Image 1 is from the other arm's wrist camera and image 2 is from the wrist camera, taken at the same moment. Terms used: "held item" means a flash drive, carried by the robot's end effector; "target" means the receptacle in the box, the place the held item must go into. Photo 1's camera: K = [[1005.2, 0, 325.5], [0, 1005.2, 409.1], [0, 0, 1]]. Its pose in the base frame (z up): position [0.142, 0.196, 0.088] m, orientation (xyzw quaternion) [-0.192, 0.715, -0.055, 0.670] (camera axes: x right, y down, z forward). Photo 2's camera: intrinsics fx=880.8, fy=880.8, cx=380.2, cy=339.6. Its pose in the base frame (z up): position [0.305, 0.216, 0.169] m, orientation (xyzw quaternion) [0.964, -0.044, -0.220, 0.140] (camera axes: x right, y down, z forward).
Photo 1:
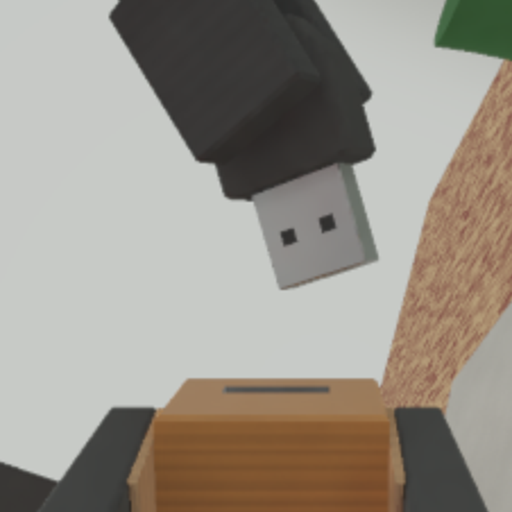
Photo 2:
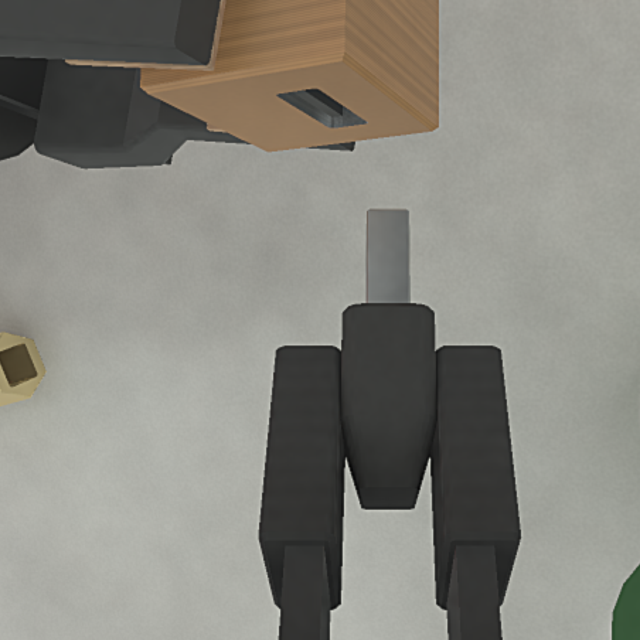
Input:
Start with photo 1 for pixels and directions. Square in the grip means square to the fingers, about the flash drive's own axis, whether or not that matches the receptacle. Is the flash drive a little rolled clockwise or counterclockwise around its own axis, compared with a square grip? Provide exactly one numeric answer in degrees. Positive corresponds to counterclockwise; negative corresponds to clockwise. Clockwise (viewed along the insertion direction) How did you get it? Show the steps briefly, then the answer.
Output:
Across its leading end, its midline runs from (286, 290) to (373, 261)
Square in the fingers, that would run from (286, 290) to (373, 261)
So it's rolled about 0°
Answer: 0
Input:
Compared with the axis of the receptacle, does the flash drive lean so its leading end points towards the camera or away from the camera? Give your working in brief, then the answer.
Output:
If it were straight, the flash drive would be seen about 86° from end-on
It's seen about 94° from end-on
Its back end leans 94 - 86 = 8° away from the camera, so its leading end points towards the camera
Answer: towards
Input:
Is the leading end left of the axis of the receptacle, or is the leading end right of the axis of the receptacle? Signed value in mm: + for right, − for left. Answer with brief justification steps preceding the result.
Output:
Leading end at (329, 276), receptacle at (276, 389)
Gap along the axis ≈ 12.9 mm
Pushed straight in, it lands at (329, 382)
Its miss has a component of 53.0 px right
Scale that way ≈ 8.34 px/mm
Offset = 53.0 / 8.34 = 6.4 mm
Answer: +6.4
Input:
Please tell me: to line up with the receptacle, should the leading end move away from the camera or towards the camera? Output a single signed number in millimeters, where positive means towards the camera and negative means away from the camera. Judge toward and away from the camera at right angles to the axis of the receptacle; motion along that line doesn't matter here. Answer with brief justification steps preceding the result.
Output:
Photo 1: leading end at (329, 276), receptacle at (276, 389)
Photo 2: leading end at (387, 235), receptacle at (324, 109)
Let g be the gap along the axis, d the offset away from photo 1's camera, and s the offset to the right in photo 1
s ≈ 6.4 mm
In photo 1 it looks 13.5 mm out along the axis: 0.98 g + 0.18 d = 13.5
In photo 2 it looks 7.1 mm across the axis (right is positive): 0.87 d + 0.49 s = 7.1
Solving: g = 12.9 mm, d = 4.6 mm
Answer: +4.6
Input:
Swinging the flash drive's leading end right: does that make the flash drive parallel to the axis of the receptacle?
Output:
no
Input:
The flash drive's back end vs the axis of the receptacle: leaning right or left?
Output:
left
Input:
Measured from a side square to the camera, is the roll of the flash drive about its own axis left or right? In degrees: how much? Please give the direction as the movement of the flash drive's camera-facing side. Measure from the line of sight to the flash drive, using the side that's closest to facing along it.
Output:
left, 24°
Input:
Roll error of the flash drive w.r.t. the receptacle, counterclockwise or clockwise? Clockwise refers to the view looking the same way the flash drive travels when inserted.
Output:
clockwise
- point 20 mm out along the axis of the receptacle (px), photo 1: (274, 216)
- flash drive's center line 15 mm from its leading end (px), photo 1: (293, 154)
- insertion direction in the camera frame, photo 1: [0.00, 0.98, 0.20]
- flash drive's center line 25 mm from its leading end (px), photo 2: (388, 455)
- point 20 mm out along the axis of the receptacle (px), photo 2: (322, 294)
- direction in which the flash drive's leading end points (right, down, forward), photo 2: [0.00, -0.93, 0.37]
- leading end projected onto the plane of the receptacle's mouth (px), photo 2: (388, 121)
